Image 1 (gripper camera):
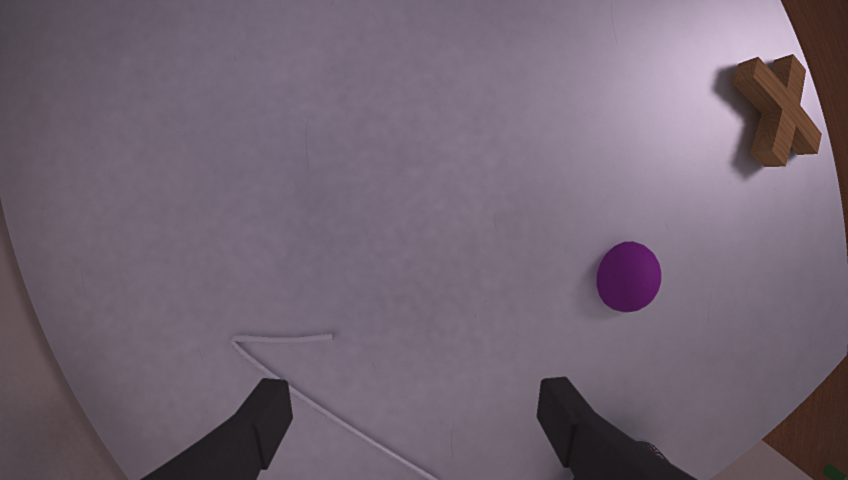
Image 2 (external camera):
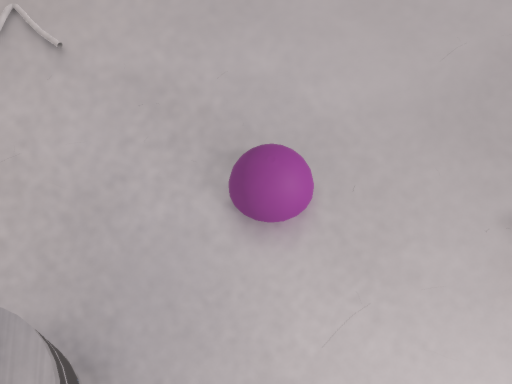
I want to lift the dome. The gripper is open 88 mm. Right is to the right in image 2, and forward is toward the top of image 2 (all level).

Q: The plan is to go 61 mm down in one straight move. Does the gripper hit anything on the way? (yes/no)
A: no
